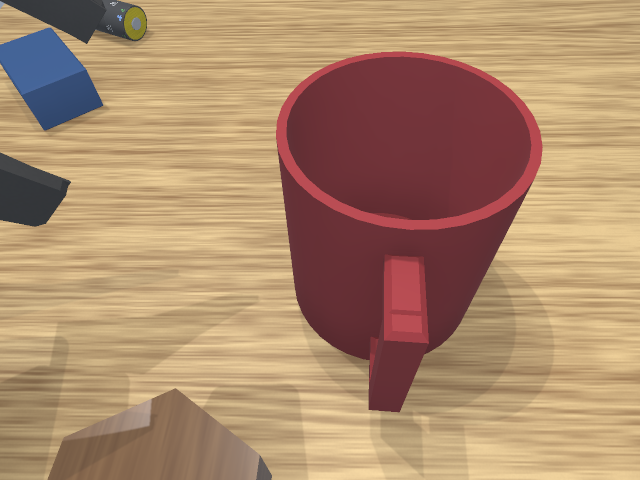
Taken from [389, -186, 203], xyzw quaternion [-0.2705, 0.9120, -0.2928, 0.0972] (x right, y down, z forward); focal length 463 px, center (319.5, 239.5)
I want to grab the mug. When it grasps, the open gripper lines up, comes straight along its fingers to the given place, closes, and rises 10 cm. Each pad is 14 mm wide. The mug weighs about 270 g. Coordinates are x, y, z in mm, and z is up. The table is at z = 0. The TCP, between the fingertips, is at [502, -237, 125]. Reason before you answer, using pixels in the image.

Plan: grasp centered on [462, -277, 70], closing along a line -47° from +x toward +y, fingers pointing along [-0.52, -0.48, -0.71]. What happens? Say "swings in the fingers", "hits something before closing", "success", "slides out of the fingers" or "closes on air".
Open fingertips: [284, 135] and [310, 279]
Their height above the table: 70 mm
Way in: clear.
The fingers overlap it by 13 mm from their tips.
They meet a corner or a slope.
That's too steep for friction to hold.
Answer: slides out of the fingers
